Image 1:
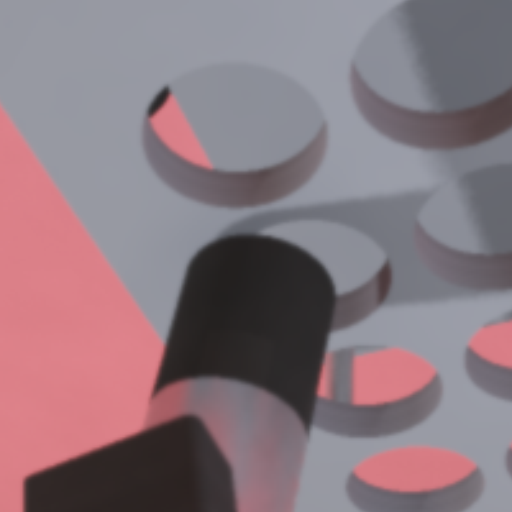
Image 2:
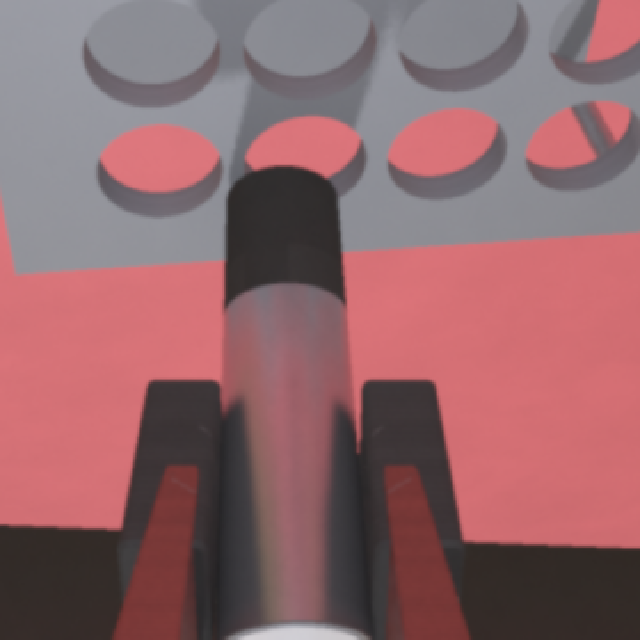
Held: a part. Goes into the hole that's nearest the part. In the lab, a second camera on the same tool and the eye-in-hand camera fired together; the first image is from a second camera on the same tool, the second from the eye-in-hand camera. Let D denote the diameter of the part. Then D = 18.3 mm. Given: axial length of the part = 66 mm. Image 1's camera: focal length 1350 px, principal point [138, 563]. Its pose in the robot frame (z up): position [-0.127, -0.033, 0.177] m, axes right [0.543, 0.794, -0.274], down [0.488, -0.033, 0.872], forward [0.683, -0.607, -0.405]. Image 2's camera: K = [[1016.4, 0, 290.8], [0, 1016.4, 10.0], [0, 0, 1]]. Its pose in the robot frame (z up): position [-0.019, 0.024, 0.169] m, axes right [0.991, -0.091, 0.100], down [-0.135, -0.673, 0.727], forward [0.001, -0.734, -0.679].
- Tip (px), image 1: [260, 288]
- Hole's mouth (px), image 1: [307, 280]
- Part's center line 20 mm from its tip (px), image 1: [228, 418]
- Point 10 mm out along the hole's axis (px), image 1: [306, 344]
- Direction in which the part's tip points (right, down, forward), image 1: [0.22, -0.83, 0.51]
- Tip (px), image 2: [282, 199]
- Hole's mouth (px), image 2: [305, 164]
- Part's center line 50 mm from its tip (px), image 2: [291, 517]
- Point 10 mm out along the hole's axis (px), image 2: [313, 208]
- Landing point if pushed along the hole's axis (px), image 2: [280, 185]
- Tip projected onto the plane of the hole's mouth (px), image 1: [261, 267]
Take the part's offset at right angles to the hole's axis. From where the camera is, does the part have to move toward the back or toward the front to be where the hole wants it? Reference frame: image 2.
front
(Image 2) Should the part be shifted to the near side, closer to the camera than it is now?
Yes
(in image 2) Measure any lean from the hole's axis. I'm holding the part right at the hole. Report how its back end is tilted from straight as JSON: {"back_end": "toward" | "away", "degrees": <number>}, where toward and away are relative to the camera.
{"back_end": "away", "degrees": 6}
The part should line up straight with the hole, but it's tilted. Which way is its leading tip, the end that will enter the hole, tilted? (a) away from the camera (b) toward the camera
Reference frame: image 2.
b
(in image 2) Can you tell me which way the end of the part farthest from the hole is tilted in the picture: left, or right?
Left
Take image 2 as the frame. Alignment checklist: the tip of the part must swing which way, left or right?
left
